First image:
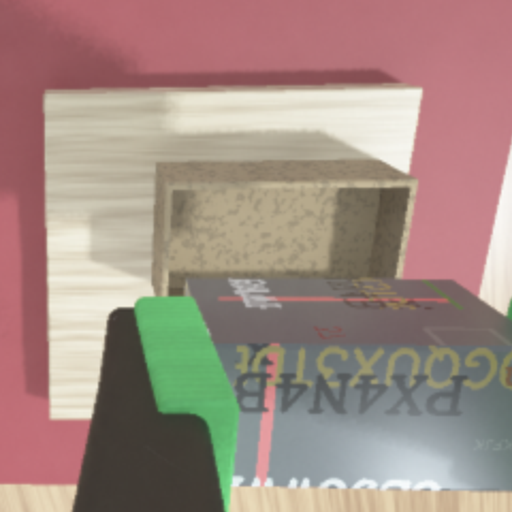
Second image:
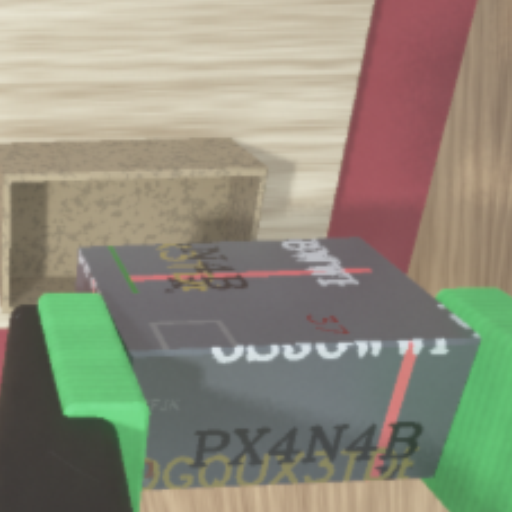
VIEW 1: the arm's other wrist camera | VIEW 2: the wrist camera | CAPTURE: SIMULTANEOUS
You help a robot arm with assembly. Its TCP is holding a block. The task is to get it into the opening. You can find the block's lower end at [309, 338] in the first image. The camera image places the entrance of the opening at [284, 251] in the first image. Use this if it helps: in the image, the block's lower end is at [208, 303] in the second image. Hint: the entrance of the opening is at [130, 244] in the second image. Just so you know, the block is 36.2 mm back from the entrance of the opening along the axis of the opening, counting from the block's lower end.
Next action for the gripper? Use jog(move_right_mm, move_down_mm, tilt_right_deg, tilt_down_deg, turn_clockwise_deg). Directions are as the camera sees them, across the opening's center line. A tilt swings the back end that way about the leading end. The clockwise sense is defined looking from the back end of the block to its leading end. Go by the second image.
jog(-3.6, 3.8, -2, -2, 0)
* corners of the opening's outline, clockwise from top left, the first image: [172, 189], [411, 186], [390, 309], [166, 311]
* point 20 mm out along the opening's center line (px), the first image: [310, 282]
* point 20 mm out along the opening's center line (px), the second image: [154, 285]
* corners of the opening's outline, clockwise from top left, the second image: [10, 181], [261, 175], [240, 301], [8, 307]
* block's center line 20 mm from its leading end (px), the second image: [257, 373]
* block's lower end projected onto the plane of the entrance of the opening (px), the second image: [152, 223]
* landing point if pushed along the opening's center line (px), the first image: [262, 270]

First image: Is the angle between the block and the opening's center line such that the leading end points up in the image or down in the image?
down

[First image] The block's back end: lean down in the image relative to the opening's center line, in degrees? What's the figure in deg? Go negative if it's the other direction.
-2
